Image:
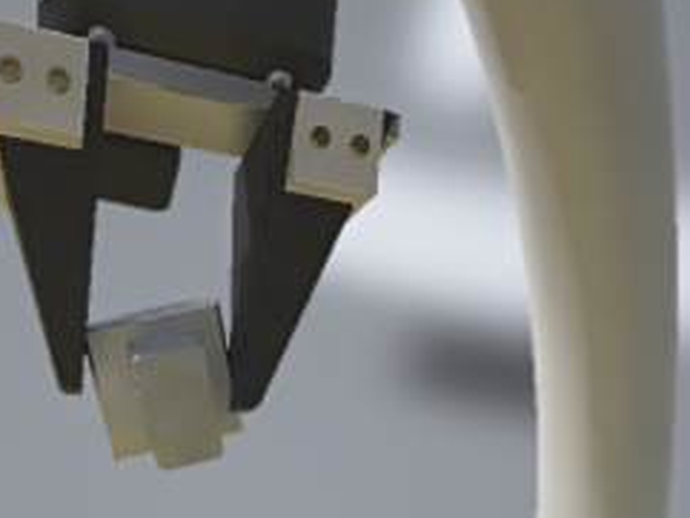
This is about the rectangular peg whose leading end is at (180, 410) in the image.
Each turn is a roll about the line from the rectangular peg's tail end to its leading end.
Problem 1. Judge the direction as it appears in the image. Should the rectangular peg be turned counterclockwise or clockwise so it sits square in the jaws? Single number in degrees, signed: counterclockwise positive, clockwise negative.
-20
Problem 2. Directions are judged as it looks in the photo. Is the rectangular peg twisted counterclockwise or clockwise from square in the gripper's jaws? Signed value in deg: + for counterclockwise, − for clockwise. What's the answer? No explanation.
20
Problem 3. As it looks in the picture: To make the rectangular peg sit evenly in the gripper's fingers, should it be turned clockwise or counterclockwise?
clockwise
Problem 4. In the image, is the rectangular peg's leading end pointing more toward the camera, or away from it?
toward
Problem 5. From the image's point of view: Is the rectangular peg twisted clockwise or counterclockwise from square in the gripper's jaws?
counterclockwise
